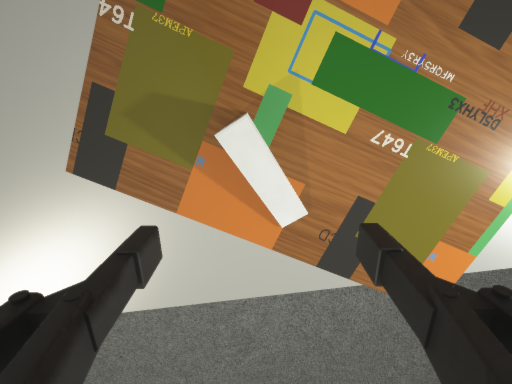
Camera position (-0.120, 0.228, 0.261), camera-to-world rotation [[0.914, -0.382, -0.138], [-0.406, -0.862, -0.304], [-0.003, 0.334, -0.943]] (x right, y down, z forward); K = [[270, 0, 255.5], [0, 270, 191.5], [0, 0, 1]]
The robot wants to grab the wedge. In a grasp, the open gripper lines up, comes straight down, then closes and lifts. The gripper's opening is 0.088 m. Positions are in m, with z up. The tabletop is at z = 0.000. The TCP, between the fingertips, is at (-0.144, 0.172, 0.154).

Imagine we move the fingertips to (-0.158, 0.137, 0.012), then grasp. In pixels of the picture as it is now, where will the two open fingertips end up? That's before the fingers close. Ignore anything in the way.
(214, 201) and (303, 200)

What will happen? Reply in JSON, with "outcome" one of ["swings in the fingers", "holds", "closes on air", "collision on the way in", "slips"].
{"outcome": "slips"}

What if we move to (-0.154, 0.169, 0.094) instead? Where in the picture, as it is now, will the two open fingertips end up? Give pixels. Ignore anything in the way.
(180, 203) and (313, 202)

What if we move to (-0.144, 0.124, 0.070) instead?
(227, 236) and (337, 235)

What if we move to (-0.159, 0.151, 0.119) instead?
(176, 247) and (322, 246)

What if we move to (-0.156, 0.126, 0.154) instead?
(187, 323) and (361, 321)
